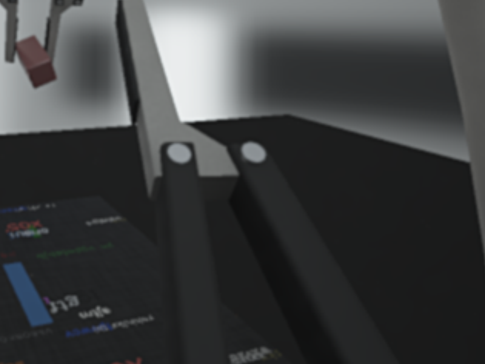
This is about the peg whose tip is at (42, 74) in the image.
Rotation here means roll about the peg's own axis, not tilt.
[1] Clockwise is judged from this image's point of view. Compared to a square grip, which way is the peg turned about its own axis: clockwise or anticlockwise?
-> Anticlockwise
